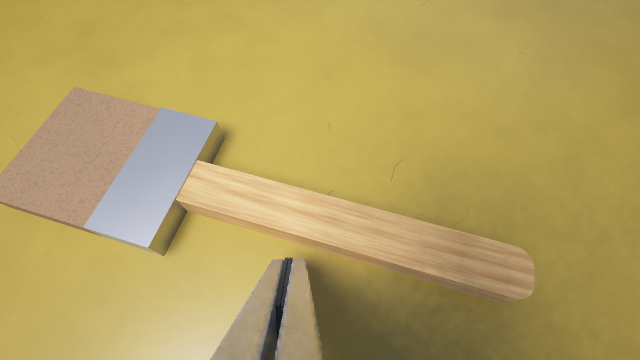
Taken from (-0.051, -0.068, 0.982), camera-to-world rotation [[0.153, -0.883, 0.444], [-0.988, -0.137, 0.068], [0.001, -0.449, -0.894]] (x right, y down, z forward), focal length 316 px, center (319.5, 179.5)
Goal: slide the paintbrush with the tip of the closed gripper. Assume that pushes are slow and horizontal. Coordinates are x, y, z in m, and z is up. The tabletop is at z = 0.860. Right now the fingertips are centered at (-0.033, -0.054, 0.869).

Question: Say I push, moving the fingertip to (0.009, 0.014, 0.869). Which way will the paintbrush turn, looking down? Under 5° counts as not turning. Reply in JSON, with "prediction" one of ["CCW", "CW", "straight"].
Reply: {"prediction": "straight"}

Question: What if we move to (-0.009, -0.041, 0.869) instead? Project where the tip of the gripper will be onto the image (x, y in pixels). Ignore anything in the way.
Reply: (267, 205)

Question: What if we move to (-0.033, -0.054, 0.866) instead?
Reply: (290, 275)
